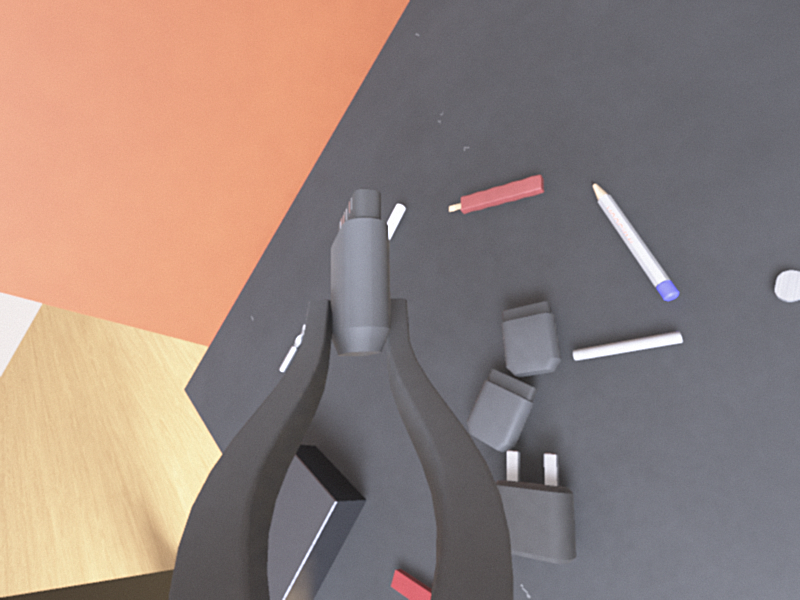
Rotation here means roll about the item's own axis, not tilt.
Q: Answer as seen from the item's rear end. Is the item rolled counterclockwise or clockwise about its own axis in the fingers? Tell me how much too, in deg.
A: Clockwise, 15 degrees
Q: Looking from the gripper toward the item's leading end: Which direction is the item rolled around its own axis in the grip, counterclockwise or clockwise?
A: Clockwise
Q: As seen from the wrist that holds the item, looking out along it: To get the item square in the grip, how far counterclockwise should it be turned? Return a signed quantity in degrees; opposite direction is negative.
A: 15
